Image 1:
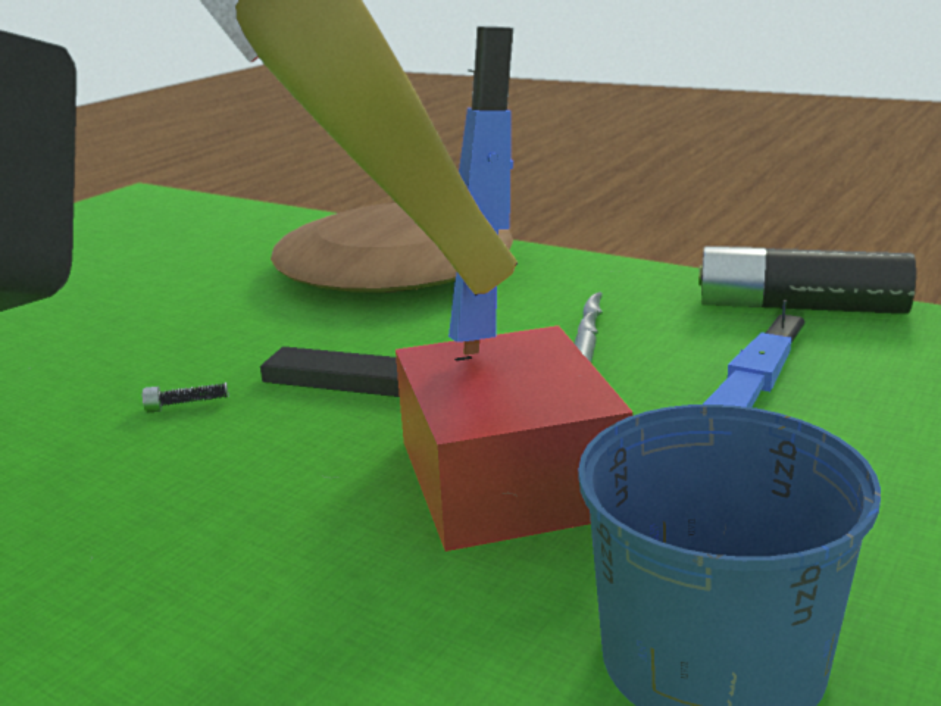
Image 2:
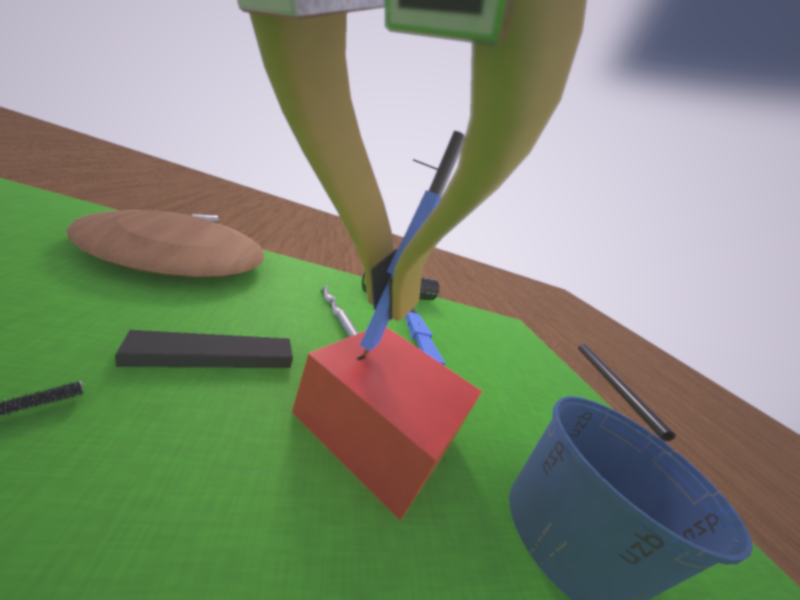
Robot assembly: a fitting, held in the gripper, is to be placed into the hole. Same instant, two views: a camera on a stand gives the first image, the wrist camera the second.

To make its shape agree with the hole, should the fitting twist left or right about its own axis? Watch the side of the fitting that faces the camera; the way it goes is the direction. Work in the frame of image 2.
Left
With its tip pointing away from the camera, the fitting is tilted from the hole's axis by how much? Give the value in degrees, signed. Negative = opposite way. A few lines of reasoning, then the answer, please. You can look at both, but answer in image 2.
If it were straight, the fitting would be seen about 56° from end-on
It's seen about 63° from end-on
Its tail end leans 63 - 56 = 7° away from the camera, so its tip points towards the camera
=> -7
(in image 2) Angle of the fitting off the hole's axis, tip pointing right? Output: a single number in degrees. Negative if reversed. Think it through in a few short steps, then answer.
Tip at [365, 353]
50 mm back along its center line: [418, 231]
If it were straight, that would be at [411, 231]
The difference has a component of 6.6 px right
At about 2.99 px/mm, that's 6.6 / 2.99 = 2.2 mm
Its tail end leans asin(2.2 / 50) = 3° that way, so its tip points left
=> -3
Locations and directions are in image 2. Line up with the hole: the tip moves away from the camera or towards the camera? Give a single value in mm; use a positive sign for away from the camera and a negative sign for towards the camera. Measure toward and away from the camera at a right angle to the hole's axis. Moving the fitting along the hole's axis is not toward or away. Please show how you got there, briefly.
Image 2: tip at [365, 353], hole at [361, 357]
Image 1: tip at [471, 353], hole at [463, 358]
Let g be the gap along the axis, d the offset away from image 2's camera, and s the offset to the right in image 2
s ≈ 1.1 mm
In image 2 it looks 2.0 mm out along the axis: 0.82 g + 0.57 d = 2.0
In image 1 it looks 2.1 mm across the axis (right is positive): 0.77 d + 0.64 s = 2.1
Solving: g = 1.2 mm, d = 1.8 mm
=> -1.8
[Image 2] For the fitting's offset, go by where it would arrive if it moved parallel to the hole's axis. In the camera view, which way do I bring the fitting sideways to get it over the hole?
To the left
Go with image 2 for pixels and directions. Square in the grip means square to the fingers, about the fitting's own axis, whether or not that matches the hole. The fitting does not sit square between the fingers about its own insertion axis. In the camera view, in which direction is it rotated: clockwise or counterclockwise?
Counterclockwise
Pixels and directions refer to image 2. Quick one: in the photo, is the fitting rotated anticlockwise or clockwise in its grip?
It's rotated anticlockwise in its grip.
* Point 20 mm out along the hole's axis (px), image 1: [459, 287]
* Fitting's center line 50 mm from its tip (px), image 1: [485, 163]
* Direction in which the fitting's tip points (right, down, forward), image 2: [-0.39, 0.89, 0.26]
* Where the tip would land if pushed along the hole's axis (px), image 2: [364, 356]
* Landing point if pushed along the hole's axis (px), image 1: [471, 357]
